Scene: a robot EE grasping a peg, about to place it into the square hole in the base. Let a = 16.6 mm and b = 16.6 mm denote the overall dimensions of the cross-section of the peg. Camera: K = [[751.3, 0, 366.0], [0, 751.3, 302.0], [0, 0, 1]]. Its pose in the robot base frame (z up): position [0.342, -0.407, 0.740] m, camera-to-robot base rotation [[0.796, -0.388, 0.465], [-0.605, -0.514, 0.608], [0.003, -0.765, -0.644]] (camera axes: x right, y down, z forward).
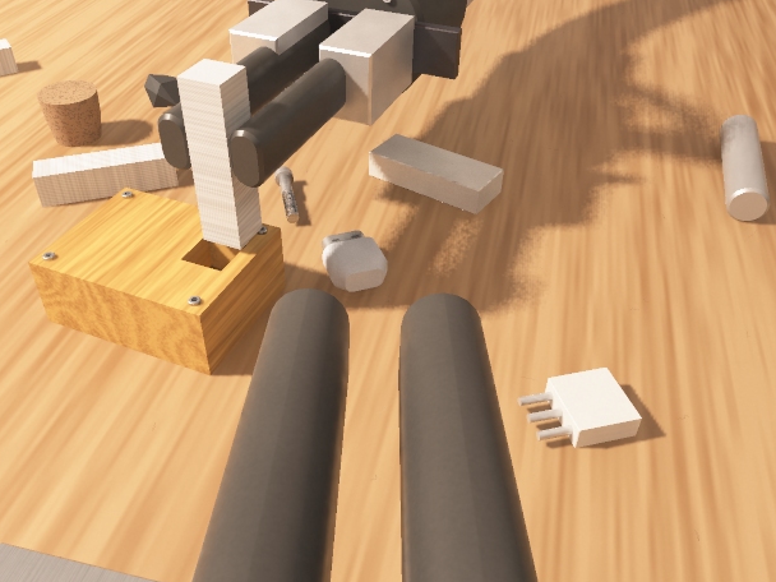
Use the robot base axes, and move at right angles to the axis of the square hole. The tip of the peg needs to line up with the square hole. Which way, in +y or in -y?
-y
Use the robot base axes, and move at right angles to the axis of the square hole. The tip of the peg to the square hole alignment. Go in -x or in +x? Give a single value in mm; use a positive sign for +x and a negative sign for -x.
-11.0
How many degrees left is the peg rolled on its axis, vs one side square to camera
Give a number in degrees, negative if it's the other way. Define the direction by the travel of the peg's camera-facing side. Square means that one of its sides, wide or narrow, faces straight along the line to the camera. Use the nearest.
36
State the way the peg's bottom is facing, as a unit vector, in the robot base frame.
[0.00, 0.00, -1.00]
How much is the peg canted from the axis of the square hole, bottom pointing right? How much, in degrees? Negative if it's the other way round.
0
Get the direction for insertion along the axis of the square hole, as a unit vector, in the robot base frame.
[0.00, 0.00, -1.00]
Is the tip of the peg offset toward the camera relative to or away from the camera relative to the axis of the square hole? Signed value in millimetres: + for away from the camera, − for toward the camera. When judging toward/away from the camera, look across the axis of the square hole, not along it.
7.7
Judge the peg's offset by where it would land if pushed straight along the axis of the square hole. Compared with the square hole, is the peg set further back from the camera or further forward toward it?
Further back
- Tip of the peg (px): (233, 233)
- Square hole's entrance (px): (213, 252)
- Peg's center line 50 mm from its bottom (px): (217, 115)
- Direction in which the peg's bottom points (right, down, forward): [0.00, 0.77, 0.64]
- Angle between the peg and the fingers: 90°
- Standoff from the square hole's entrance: 2.4 mm
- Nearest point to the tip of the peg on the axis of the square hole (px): (212, 247)
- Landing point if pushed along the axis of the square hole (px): (234, 238)
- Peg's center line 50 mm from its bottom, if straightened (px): (217, 115)
